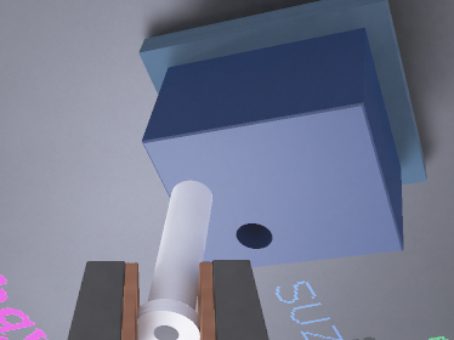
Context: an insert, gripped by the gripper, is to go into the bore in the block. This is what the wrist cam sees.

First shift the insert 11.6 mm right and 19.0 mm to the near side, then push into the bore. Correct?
Not yet. That move goes the wrong way. Swing the insert's rear end 3 degrees left and 4 degrees to the far side, pivoting on its tip. Move the insert 11.6 mm right and 19.0 mm to the far side. Then slide it straight in.
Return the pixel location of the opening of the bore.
(254, 236)
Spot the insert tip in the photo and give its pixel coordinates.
(192, 196)
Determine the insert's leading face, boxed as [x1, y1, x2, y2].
[171, 180, 212, 212]
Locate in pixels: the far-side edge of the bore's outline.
(251, 248)
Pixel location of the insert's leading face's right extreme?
(212, 200)
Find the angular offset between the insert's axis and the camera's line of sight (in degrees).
41 degrees
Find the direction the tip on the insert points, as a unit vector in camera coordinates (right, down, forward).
[0.08, -0.59, 0.80]
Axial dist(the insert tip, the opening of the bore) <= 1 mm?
no
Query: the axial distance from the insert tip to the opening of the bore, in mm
12.3 mm
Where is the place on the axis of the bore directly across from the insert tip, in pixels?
(245, 288)
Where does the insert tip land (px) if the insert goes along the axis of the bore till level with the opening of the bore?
(205, 146)
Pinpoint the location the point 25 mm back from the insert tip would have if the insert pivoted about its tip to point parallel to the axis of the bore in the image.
(158, 326)
